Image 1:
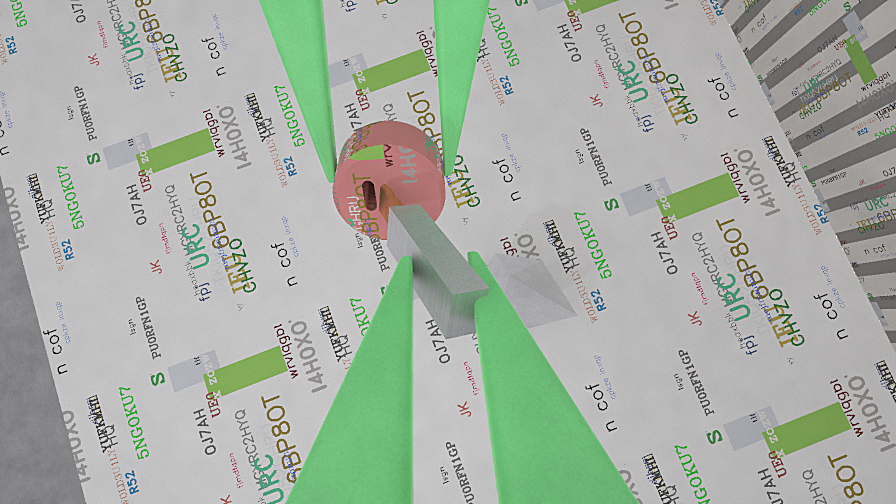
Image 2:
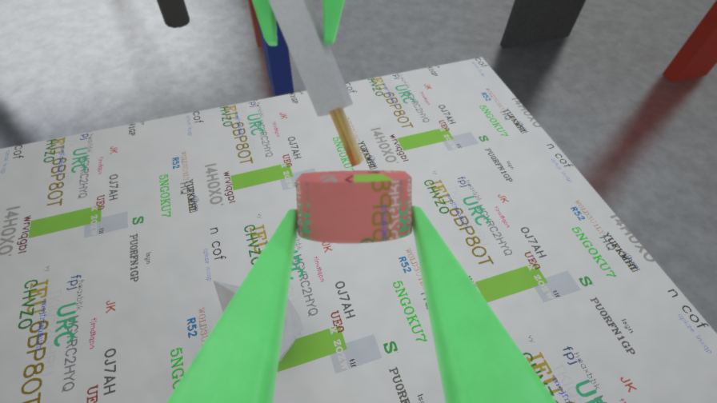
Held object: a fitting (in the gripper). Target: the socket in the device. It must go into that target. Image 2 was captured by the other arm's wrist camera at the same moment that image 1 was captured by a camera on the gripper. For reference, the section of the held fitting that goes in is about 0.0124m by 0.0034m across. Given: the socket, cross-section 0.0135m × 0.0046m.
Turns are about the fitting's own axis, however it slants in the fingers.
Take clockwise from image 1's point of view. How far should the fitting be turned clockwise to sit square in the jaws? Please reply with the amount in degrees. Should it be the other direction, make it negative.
-10

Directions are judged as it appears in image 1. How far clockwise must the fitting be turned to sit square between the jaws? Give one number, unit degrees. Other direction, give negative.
-10

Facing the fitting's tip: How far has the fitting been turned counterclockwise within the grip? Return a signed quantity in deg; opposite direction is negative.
10

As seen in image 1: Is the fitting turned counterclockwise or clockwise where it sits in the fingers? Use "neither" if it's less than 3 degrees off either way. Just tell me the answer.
Clockwise
